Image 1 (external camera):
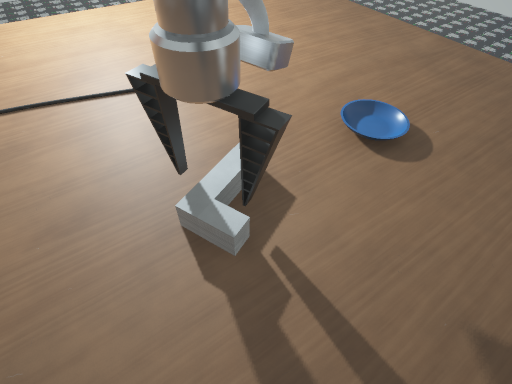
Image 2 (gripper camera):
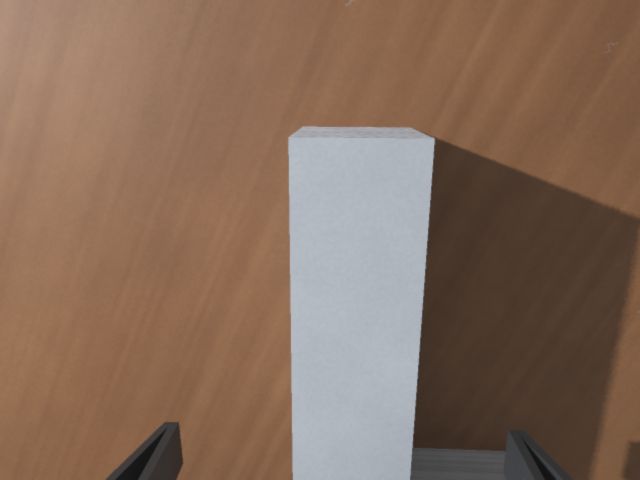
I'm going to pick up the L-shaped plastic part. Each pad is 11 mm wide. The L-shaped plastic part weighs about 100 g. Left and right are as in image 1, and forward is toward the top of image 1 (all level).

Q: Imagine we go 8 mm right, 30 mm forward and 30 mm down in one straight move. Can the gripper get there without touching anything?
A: No
